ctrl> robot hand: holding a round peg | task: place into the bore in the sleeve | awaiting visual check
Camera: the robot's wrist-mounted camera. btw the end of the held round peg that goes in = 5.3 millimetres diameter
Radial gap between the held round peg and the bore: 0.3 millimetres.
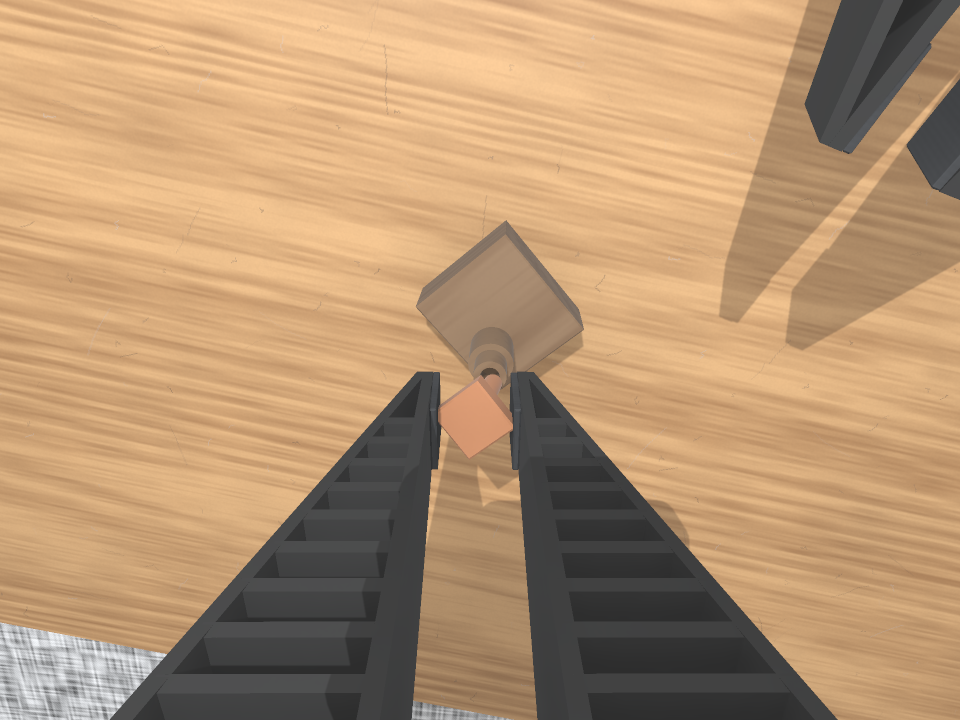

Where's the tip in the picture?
x=493, y=382

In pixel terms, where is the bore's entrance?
x=489, y=376

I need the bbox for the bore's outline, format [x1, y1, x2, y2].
[480, 367, 499, 385]

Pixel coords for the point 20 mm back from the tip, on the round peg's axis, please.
x=480, y=406

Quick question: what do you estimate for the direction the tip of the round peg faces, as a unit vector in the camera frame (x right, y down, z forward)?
[0.18, -0.29, 0.94]

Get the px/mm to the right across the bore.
3.4

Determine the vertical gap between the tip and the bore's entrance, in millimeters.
4.0

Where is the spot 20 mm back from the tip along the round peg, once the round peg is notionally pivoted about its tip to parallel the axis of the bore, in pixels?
x=491, y=415

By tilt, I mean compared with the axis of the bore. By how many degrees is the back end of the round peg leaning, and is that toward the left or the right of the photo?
8.3°, toward the left.

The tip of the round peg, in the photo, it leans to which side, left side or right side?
right

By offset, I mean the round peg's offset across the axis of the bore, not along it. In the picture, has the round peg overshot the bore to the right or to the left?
It has overshot to the right.

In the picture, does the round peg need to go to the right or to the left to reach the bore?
It needs to go to the left.

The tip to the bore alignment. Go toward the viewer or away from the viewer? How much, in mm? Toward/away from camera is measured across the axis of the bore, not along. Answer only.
0.1 mm away

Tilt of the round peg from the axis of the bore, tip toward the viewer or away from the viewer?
Away

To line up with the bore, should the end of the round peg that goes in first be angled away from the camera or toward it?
toward
